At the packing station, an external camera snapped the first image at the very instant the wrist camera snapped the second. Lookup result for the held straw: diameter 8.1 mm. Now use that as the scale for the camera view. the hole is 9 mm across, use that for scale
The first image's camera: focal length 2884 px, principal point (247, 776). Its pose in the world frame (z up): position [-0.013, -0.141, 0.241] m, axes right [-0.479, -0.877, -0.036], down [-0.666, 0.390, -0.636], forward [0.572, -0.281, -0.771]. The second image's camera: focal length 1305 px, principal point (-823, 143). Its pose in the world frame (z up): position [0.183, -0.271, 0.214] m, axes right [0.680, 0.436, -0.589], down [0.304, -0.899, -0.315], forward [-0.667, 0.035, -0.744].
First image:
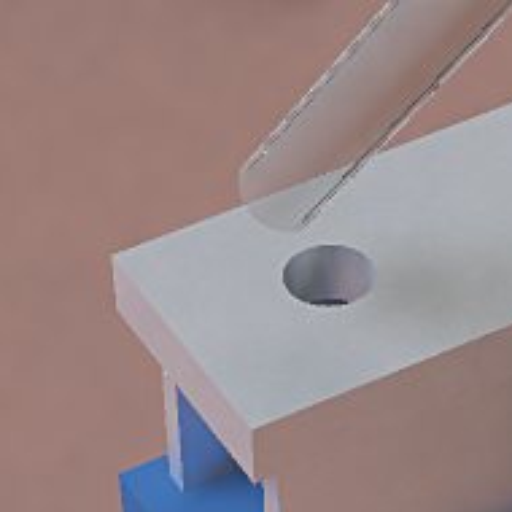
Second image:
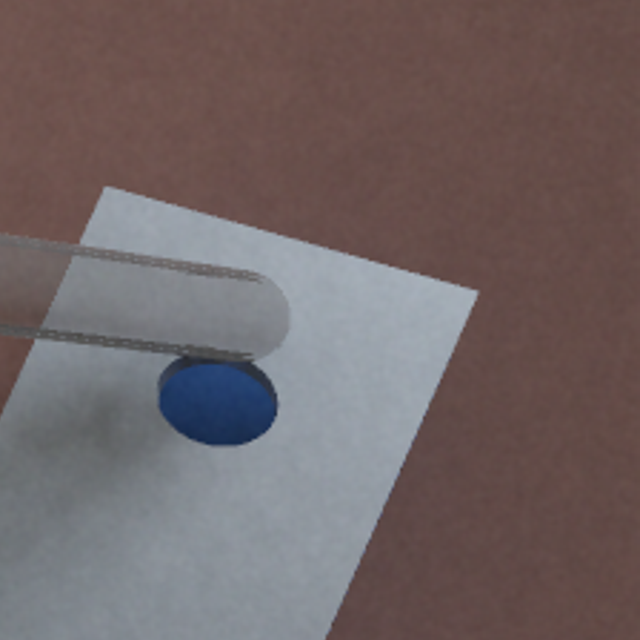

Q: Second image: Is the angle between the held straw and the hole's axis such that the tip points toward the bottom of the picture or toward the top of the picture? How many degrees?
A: 0°

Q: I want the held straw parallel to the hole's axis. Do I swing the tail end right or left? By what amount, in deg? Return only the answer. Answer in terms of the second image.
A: right, 33°

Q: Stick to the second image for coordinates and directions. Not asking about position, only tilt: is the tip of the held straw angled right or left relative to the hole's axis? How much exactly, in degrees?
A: right, 33°

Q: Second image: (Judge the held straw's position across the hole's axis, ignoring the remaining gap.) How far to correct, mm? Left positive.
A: 2.8 mm

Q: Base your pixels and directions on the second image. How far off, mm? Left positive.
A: -2.8 mm

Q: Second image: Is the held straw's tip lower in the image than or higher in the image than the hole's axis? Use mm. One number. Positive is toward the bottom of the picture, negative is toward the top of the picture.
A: -4.8

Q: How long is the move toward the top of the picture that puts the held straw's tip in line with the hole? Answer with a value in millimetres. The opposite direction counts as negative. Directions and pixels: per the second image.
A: -4.8

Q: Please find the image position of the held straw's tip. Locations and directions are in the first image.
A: (277, 194)

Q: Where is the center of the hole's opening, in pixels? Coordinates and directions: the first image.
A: (329, 275)

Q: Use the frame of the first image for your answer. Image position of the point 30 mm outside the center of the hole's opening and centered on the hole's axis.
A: (324, 14)

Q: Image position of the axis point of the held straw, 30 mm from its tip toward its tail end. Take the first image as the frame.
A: (443, 13)

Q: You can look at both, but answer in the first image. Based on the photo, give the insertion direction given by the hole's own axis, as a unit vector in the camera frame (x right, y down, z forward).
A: [0.04, 0.64, 0.77]

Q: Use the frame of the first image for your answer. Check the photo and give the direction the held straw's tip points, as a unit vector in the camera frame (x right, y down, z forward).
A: [-0.46, 0.34, 0.82]

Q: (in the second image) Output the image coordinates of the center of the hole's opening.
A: (215, 398)

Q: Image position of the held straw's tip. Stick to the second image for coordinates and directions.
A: (238, 315)

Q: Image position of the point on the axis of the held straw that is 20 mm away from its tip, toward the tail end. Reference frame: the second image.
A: (75, 294)

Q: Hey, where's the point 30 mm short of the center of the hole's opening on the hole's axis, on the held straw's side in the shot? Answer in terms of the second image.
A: (216, 331)

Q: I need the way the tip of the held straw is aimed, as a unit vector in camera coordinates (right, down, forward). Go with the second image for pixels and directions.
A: [0.94, 0.13, 0.32]

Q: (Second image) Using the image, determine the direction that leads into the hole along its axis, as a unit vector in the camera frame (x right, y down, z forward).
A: [0.59, 0.31, 0.74]

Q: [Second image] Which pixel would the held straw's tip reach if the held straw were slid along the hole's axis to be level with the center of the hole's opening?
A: (236, 344)

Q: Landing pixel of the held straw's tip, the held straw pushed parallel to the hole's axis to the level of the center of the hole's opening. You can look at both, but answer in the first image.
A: (280, 296)
